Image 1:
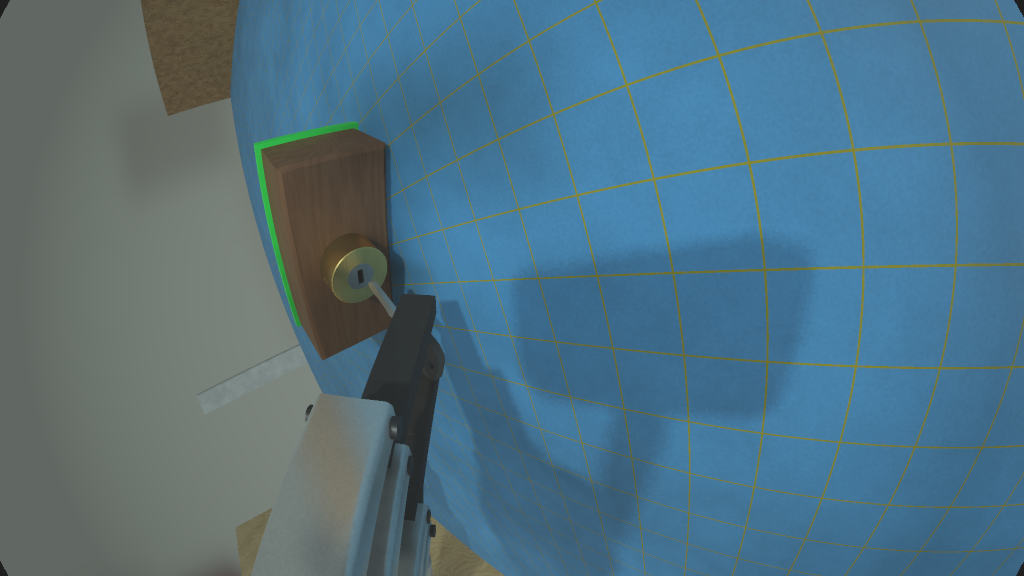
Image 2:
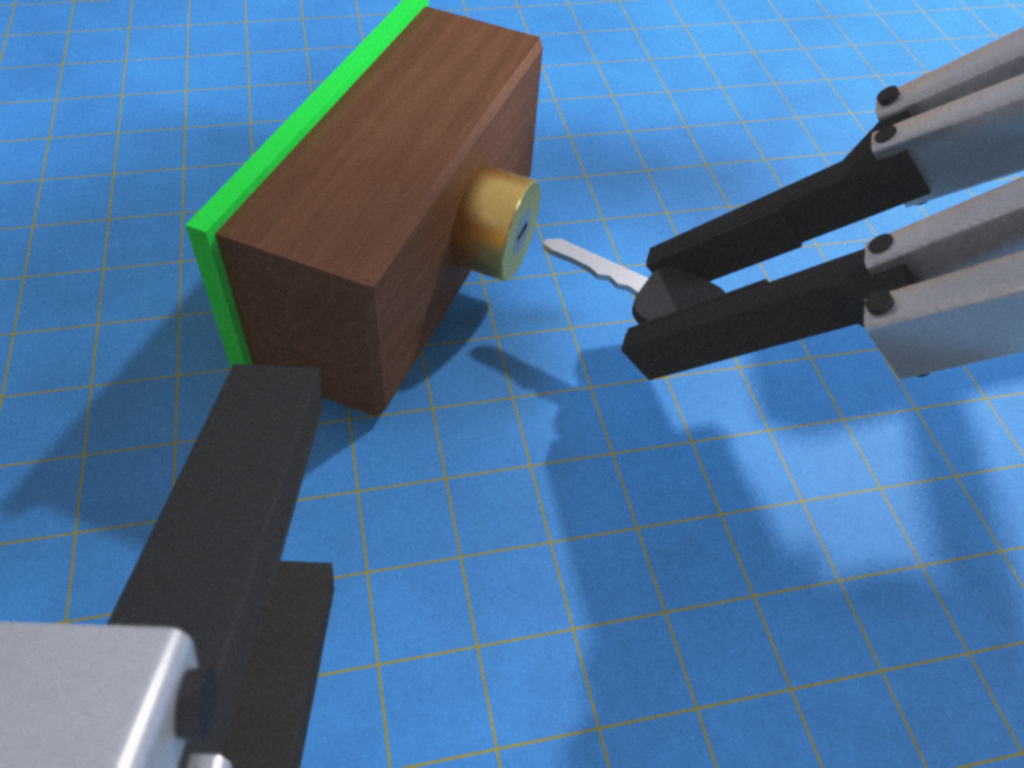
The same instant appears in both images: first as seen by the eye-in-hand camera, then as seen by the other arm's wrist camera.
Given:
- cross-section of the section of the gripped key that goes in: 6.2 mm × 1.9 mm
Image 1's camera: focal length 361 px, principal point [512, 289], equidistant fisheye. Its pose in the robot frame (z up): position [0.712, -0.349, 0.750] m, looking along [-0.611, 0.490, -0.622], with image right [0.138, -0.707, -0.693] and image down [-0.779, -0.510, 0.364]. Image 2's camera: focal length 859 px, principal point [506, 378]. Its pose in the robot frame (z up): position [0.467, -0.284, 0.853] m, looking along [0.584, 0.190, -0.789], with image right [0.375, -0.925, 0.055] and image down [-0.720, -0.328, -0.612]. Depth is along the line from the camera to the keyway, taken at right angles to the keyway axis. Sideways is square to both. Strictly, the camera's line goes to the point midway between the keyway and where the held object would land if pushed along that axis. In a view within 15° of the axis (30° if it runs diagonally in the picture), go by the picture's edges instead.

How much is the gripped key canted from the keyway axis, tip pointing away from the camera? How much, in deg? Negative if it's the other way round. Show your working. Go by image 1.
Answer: Tip at [370, 283]
30 mm back along its center line: [410, 334]
If it were straight, that would be at [410, 325]
The difference has a component of 7.3 px away from the camera
At about 1.71 px/mm, that's 7.3 / 1.71 = 4.3 mm
Its tail end leans asin(4.3 / 30) = 8° that way, so its tip points towards the camera
Answer: -8

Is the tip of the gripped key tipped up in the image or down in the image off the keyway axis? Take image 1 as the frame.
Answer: up
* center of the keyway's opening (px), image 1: [360, 276]
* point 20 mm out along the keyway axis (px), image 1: [384, 302]
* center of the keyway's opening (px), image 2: [522, 231]
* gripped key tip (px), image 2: [544, 243]
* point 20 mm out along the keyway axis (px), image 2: [596, 255]
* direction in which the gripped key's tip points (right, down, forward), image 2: [-0.85, -0.44, 0.28]
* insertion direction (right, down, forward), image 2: [-0.93, -0.33, 0.19]
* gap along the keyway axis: 6.3 mm
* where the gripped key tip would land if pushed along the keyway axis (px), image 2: [521, 236]
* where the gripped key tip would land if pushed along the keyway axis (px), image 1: [363, 275]
